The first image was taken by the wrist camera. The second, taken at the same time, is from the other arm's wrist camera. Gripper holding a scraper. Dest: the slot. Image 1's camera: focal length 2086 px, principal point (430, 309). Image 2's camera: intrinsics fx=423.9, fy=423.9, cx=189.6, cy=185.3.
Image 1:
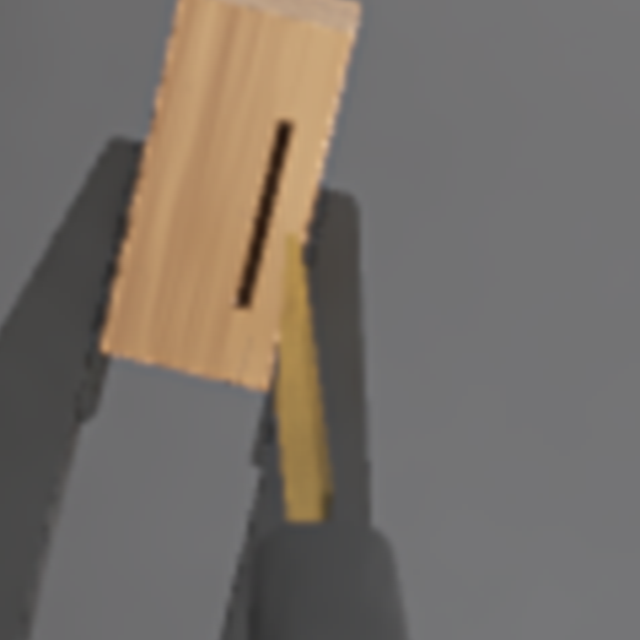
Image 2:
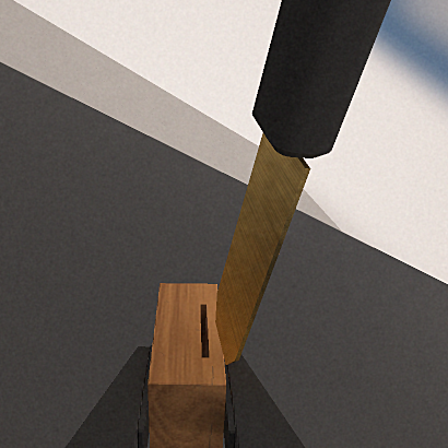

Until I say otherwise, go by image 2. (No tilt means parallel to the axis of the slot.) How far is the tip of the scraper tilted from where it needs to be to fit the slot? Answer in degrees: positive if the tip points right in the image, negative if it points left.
-9°

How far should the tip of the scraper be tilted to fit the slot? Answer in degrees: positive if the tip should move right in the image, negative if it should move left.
+9°

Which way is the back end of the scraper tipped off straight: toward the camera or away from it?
The back end is tipped toward the camera.

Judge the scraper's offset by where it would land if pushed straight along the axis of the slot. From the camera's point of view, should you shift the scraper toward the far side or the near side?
The far side

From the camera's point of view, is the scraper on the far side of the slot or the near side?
The near side

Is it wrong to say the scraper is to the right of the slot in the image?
No

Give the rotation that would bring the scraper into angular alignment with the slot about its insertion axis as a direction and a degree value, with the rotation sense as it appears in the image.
clockwise 10 deg
